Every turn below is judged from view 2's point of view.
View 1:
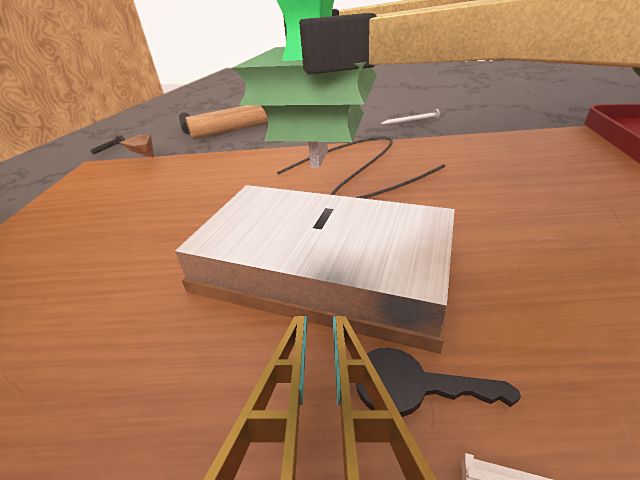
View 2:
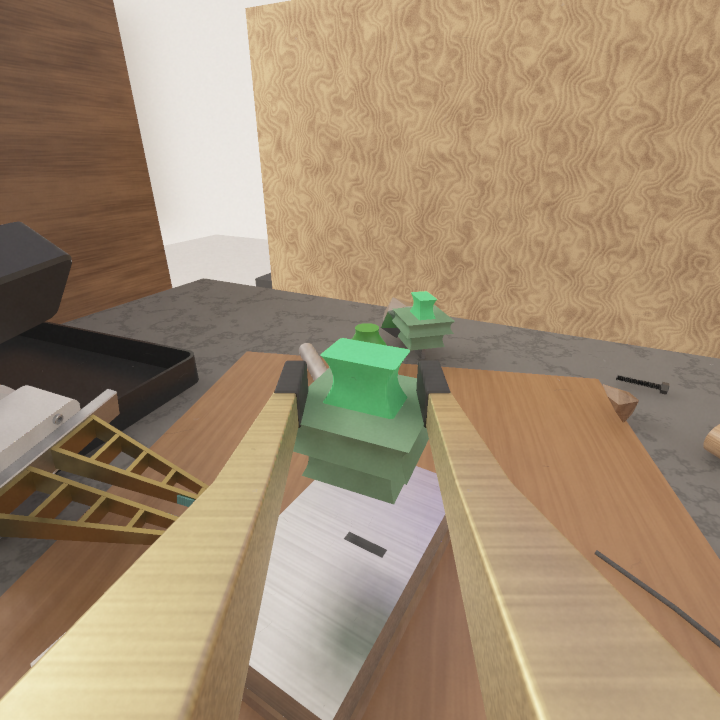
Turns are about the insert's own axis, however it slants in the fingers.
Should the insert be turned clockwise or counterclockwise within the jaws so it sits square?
counterclockwise
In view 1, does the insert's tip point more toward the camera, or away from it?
away
